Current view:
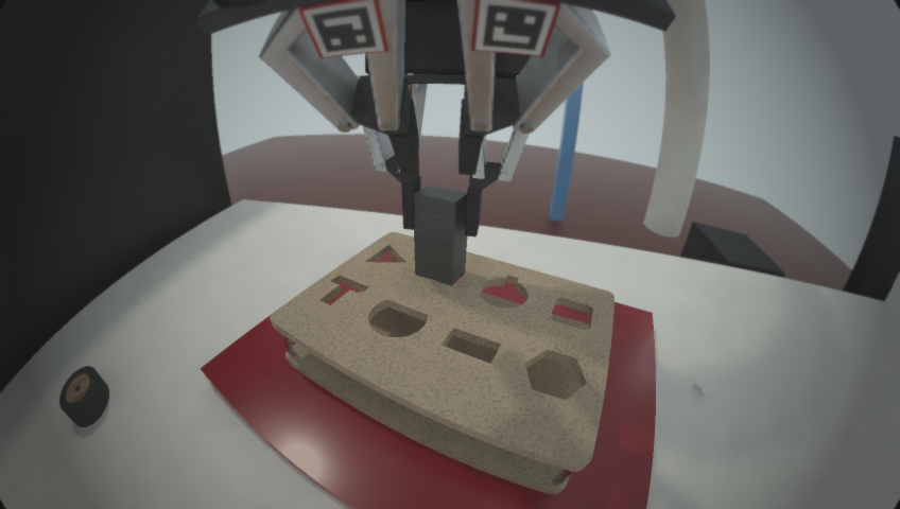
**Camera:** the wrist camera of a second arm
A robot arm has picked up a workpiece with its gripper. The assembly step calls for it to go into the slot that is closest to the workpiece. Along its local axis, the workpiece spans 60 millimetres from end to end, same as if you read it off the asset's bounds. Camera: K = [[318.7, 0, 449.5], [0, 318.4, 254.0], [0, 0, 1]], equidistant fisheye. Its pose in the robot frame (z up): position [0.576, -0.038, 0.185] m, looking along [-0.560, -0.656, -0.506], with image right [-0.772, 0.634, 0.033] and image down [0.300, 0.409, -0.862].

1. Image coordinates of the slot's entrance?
[440, 272]
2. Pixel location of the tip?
[440, 272]
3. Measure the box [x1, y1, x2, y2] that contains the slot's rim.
[414, 260, 466, 287]
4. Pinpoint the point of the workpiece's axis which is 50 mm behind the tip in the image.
[441, 206]
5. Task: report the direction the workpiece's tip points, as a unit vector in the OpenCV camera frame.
[-0.03, 0.86, 0.51]
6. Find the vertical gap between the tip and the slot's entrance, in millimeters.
0 mm
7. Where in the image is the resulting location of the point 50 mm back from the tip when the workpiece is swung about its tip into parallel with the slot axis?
[441, 206]
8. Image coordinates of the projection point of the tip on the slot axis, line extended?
[440, 272]
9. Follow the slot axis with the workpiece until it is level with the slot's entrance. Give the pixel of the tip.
[440, 272]
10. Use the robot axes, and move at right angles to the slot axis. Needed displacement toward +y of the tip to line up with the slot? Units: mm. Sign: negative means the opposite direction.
0
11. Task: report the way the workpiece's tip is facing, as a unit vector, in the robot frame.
[0.00, 0.00, -1.00]
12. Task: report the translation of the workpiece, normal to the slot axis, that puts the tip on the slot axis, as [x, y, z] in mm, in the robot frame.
[-0.1, 0.0, 0.0]
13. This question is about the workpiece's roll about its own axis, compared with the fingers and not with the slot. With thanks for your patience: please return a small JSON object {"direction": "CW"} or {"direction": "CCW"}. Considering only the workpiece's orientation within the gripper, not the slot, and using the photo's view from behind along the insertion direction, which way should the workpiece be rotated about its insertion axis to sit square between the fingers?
{"direction": "CCW"}
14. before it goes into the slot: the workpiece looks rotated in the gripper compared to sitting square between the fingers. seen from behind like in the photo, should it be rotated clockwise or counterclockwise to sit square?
counterclockwise
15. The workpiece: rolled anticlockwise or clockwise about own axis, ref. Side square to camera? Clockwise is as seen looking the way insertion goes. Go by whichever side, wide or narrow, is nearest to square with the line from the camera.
Clockwise
